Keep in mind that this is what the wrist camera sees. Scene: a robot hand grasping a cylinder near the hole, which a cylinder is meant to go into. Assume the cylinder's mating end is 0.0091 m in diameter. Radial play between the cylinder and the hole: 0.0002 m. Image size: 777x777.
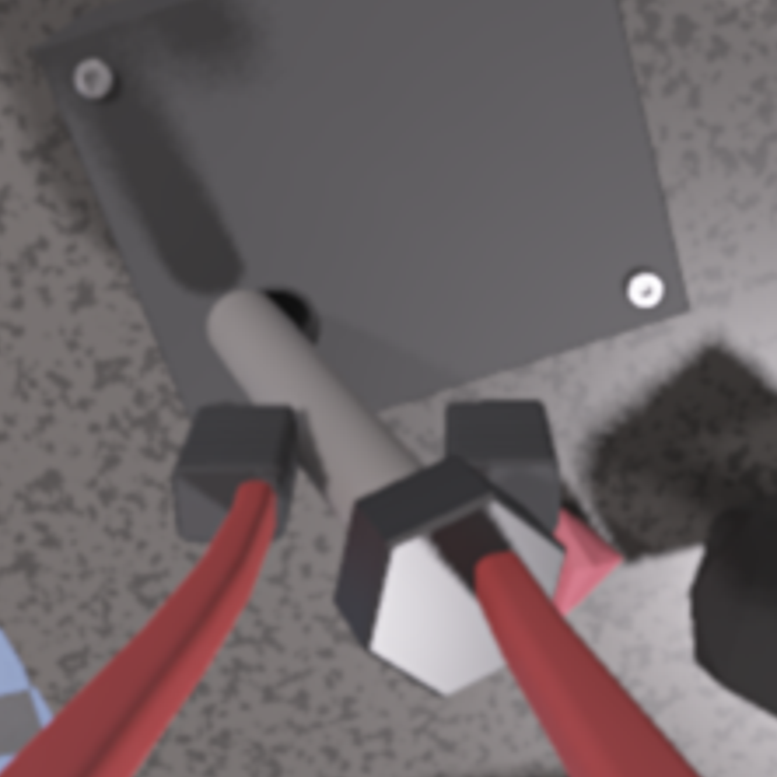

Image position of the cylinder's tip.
x=243, y=325

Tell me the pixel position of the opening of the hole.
x=276, y=326

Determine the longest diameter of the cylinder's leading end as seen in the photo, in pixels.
74

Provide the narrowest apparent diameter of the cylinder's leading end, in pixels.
68

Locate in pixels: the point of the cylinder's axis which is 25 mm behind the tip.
x=301, y=396

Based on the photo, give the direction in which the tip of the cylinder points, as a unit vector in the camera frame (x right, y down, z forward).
[-0.36, -0.35, 0.86]

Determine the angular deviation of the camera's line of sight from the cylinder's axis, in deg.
23

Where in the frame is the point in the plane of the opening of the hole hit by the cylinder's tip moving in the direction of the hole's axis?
x=245, y=302

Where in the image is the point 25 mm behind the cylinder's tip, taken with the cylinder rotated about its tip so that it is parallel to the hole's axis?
x=237, y=402

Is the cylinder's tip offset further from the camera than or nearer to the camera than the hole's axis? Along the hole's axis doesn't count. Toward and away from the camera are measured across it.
nearer

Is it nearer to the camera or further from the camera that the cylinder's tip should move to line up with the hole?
further

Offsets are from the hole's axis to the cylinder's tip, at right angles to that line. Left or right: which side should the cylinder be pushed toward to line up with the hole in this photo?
right

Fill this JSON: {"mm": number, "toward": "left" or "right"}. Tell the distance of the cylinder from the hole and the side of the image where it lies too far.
{"mm": 4.2, "toward": "left"}

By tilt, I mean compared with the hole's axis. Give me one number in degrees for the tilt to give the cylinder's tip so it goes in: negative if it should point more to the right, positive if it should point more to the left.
-16°

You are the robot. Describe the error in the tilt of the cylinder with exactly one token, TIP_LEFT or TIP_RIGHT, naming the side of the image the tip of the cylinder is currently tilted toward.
TIP_LEFT

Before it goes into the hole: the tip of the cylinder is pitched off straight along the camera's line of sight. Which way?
Away from the lens

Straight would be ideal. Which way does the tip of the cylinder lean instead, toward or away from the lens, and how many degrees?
Away from the lens, 2°
